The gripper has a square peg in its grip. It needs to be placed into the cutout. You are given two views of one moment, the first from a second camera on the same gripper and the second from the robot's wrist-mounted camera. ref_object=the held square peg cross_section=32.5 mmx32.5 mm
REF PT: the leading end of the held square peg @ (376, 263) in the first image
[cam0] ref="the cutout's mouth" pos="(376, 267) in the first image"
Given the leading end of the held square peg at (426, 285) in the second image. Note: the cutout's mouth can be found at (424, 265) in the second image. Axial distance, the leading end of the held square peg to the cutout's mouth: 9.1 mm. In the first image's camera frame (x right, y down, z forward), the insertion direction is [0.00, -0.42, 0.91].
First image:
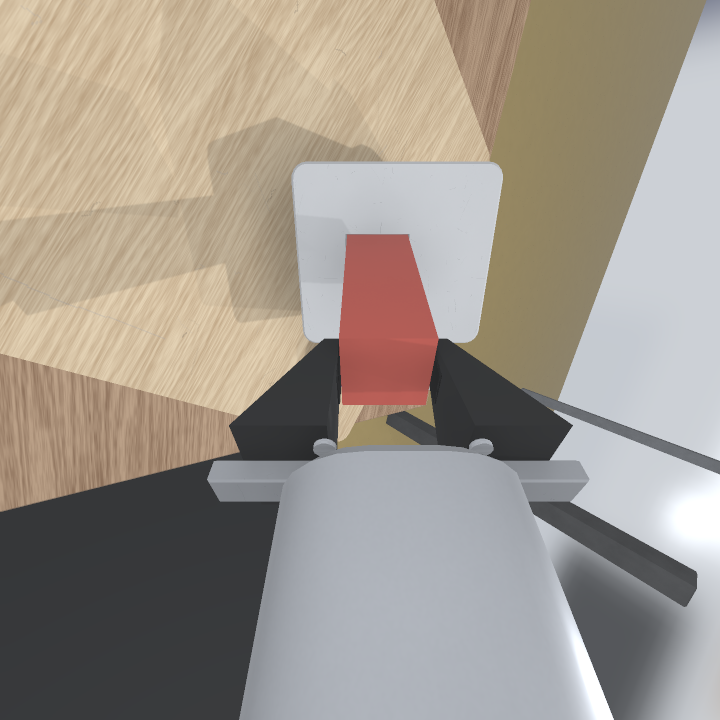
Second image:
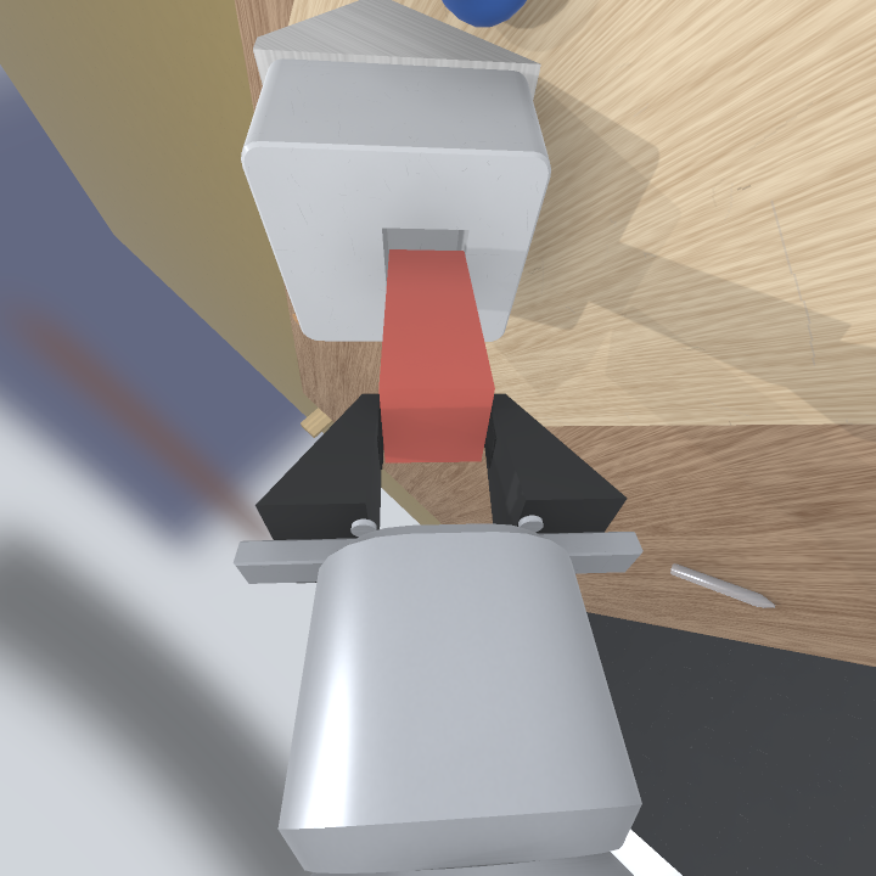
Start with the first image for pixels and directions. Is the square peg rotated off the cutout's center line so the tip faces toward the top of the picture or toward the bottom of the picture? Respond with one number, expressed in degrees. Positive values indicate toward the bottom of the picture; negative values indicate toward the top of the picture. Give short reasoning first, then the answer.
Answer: Tip at (376, 263)
50 mm back along its center line: (380, 311)
If it were straight, that would be at (381, 281)
The difference has a component of 30.6 px toward the bottom of the picture
At about 2.23 px/mm, that's 30.6 / 2.23 = 13.7 mm
Its rear end leans asin(13.7 / 50) = 16° that way, so its tip points toward the top of the picture
Final answer: -16

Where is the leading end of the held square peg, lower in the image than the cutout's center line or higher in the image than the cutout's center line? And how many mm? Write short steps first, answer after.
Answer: Tip at (376, 263), cutout at (376, 267)
Gap along the axis ≈ 9.1 mm
Pushed straight in, it lands at (375, 260)
Its miss has a component of 6.5 px toward the top of the picture
Scale that way ≈ 1.73 px/mm
Offset = 6.5 / 1.73 = 3.8 mm
Final answer: Higher, 3.8 mm

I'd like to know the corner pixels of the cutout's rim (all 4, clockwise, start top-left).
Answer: (345, 234), (409, 234), (405, 297), (346, 297)

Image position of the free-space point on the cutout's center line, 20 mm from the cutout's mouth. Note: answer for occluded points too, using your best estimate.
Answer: (378, 273)

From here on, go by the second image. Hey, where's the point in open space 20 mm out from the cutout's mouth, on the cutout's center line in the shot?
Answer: (425, 297)

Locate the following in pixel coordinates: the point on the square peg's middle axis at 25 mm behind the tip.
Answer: (428, 314)

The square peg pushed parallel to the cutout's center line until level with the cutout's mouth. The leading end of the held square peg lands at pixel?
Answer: (425, 272)

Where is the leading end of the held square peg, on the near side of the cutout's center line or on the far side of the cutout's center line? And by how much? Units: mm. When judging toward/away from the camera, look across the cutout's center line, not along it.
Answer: Far side, 3.8 mm

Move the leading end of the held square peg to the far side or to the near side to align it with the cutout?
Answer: Near side

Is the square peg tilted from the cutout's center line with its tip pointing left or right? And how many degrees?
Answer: Left, 1°

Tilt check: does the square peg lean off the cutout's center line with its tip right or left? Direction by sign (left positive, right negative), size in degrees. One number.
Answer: 1

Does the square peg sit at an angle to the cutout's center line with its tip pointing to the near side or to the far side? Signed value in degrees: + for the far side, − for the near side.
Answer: 16

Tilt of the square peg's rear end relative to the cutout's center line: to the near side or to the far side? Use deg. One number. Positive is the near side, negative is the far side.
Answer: 16
